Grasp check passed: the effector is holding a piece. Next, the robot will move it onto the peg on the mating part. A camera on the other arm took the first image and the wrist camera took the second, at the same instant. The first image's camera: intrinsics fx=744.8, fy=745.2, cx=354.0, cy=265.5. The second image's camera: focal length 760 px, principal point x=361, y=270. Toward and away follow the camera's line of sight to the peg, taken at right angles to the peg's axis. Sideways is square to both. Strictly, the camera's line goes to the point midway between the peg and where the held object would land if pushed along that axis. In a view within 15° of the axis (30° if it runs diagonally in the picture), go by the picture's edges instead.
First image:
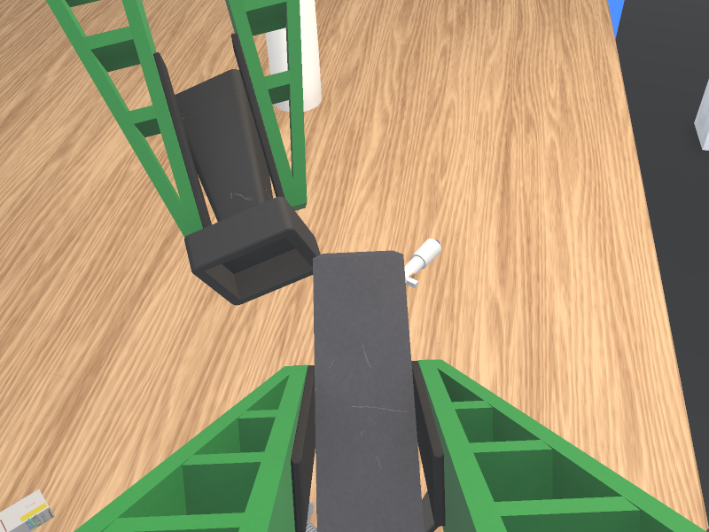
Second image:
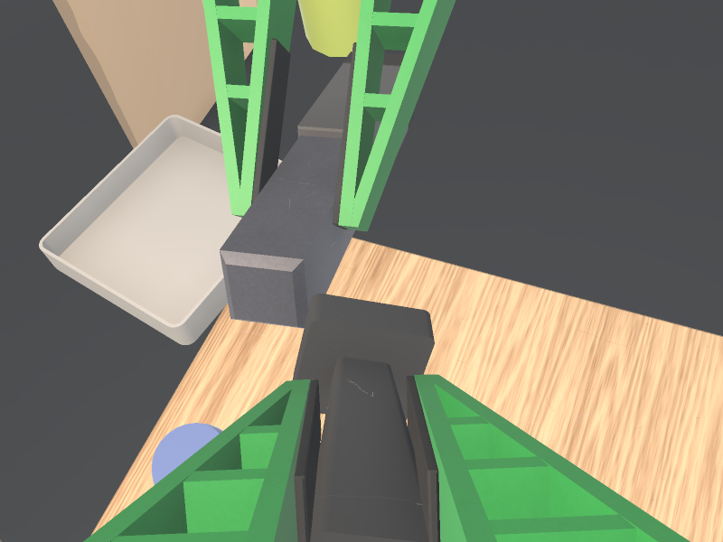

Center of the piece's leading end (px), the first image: x=261, y=270
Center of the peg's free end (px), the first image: x=358, y=267
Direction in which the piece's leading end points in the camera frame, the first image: [0.30, 0.85, -0.44]
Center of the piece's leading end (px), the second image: x=359, y=346
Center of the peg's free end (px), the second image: x=262, y=295
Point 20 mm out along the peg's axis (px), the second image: x=227, y=357
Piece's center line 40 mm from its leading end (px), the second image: x=366, y=506
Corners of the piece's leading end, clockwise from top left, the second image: x=312, y=291, x=432, y=310, x=402, y=395, x=291, y=380
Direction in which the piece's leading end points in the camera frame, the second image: [-0.03, -0.58, 0.81]
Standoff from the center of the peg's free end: 4 mm
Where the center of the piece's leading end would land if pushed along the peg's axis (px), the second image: x=363, y=335
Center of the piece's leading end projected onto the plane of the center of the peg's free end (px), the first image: x=261, y=285
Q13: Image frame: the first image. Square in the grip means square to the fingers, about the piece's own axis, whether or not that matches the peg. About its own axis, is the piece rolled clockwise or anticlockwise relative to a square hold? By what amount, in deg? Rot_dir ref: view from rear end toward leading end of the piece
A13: Clockwise, 14 deg
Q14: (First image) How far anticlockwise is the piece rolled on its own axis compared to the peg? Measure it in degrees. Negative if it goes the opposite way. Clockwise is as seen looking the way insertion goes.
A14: -14
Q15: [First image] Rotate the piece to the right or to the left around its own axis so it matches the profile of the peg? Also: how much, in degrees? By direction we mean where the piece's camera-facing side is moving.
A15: Right, 14 deg
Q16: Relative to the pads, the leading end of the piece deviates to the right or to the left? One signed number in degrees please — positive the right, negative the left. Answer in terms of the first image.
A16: 0
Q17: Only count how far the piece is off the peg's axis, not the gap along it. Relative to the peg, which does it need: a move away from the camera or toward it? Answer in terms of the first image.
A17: toward
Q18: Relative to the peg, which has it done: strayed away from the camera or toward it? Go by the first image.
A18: away
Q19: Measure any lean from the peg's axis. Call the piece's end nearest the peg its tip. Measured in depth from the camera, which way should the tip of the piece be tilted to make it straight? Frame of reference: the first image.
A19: Away from the camera
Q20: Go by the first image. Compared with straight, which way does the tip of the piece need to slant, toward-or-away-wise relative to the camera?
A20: Away from the camera
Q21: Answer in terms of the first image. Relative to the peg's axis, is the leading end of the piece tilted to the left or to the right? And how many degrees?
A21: Right, 15 deg
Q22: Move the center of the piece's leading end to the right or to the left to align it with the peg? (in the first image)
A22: Right
